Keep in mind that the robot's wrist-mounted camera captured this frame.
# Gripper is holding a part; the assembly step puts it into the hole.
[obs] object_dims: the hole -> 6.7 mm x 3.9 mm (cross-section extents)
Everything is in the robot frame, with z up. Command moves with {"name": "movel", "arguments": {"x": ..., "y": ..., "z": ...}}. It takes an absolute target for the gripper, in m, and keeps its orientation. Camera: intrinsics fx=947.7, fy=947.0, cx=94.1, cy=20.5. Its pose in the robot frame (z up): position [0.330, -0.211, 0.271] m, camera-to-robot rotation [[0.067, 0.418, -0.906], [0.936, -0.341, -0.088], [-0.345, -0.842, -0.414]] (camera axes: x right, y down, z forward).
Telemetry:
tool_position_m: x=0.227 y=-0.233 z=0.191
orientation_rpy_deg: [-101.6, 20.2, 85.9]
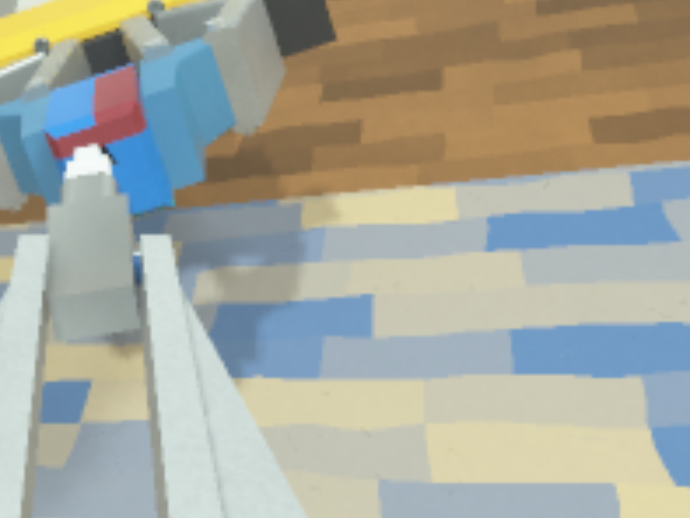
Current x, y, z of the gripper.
x=0.227 y=-0.233 z=0.191

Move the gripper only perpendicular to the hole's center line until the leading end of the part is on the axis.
{"name": "movel", "arguments": {"x": 0.228, "y": -0.233, "z": 0.186}}

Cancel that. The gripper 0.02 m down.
{"name": "movel", "arguments": {"x": 0.227, "y": -0.233, "z": 0.171}}

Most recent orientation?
[-101.6, 20.2, 85.9]
